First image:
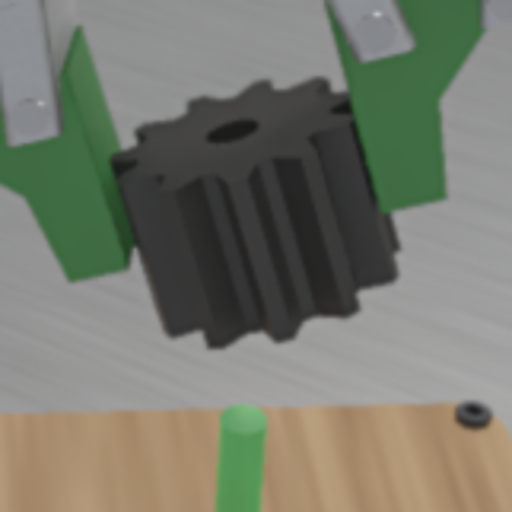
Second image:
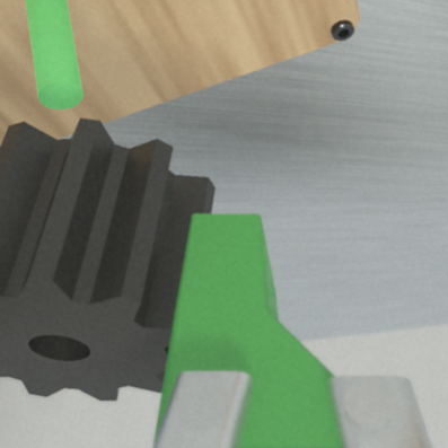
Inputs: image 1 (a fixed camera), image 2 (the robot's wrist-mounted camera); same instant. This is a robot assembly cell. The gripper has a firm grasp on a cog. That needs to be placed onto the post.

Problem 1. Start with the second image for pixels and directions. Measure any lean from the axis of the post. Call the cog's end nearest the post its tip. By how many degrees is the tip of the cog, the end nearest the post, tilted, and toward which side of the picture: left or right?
19.4° to the right

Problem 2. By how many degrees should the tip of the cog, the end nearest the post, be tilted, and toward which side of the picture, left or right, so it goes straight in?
19.4° to the left

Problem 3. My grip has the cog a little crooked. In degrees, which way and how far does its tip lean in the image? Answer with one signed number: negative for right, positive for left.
-19.4°

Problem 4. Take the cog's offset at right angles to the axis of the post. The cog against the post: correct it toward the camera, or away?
away

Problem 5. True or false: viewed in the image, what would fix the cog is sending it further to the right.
False

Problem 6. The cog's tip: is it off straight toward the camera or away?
Away, by 3.9°.
